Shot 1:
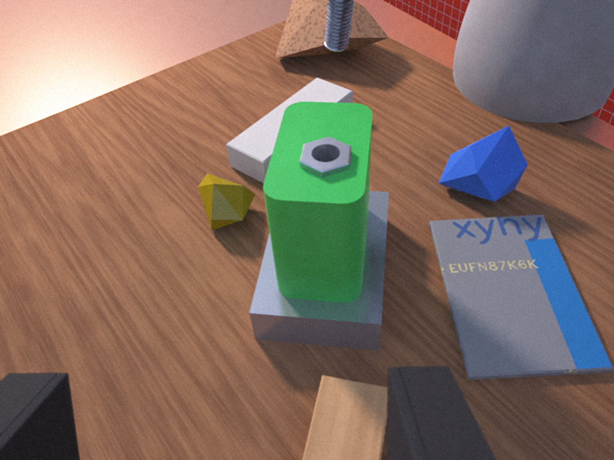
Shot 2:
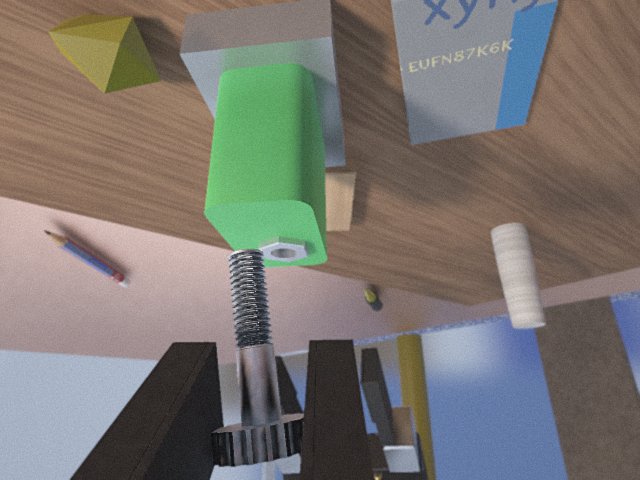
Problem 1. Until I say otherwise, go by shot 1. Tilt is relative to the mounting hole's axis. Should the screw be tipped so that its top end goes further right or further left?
left

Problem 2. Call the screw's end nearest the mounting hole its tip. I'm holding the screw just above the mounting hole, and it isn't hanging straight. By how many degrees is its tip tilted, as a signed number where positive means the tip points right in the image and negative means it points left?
-6°

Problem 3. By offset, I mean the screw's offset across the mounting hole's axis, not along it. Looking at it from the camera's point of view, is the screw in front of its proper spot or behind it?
behind

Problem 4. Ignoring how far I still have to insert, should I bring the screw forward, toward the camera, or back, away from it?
I should bring it forward.

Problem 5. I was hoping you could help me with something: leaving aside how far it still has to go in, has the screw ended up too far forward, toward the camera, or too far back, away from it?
back

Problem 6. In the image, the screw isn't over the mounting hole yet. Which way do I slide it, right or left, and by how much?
Left, 4.0 mm

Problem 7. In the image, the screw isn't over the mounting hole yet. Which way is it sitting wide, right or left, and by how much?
Right, 4.0 mm

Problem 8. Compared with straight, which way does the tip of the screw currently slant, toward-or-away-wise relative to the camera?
Away from the camera

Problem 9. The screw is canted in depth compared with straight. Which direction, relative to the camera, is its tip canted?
Away from the camera
